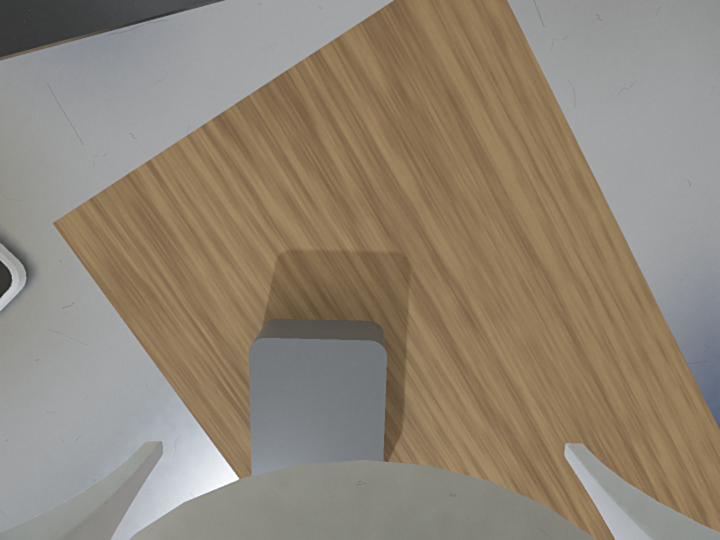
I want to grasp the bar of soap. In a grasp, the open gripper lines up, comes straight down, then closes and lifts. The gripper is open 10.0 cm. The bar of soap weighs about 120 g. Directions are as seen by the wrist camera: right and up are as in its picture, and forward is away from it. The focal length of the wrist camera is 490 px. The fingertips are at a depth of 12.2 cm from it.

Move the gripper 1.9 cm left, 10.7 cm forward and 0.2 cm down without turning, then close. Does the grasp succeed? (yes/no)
yes
